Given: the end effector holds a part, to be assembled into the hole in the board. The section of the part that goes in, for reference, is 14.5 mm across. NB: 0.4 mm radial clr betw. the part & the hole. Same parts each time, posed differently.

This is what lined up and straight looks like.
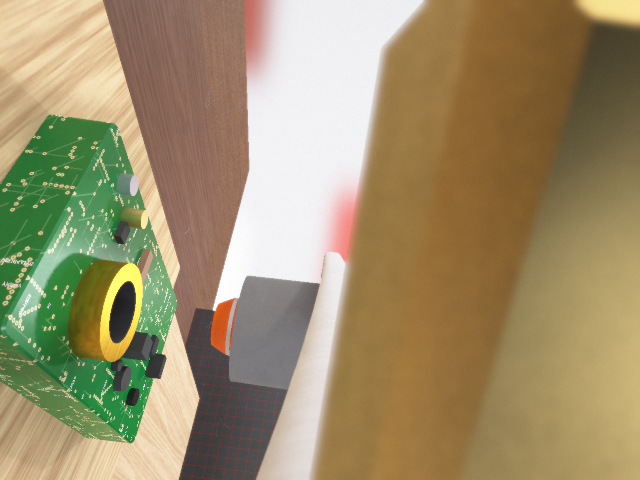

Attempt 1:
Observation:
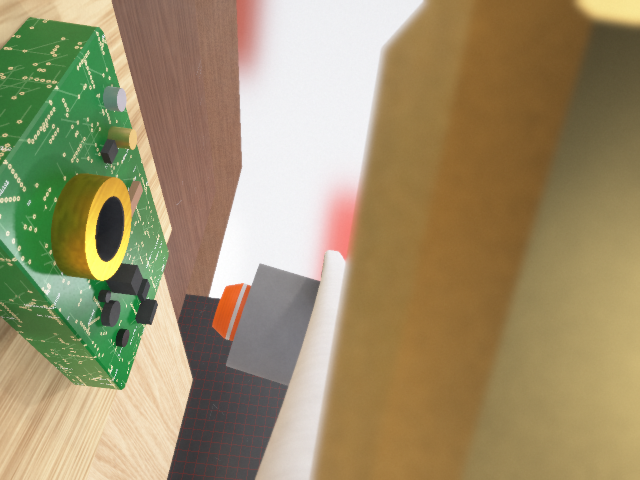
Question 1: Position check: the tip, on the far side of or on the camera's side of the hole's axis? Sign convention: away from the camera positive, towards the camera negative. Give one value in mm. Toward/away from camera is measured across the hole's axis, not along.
+5.2
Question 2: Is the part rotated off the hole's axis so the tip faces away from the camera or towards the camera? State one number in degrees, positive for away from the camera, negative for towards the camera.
-4
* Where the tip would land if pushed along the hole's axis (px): (109, 292)

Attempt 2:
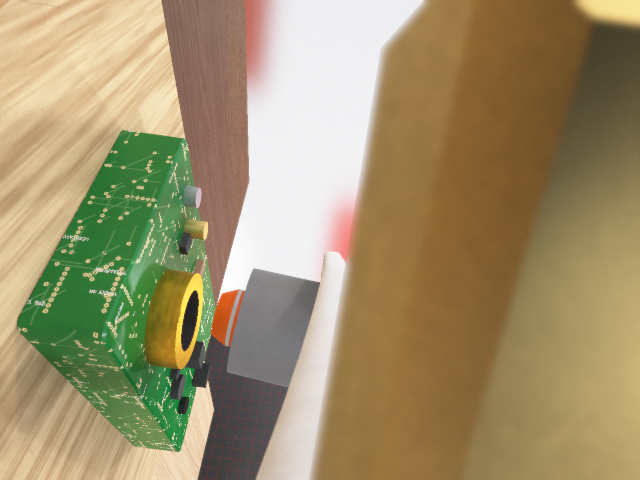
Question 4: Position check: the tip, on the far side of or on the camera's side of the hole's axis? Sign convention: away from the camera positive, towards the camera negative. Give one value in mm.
-4.2
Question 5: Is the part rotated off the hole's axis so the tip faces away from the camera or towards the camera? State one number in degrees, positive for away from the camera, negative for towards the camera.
-3
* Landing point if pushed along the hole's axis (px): (188, 309)
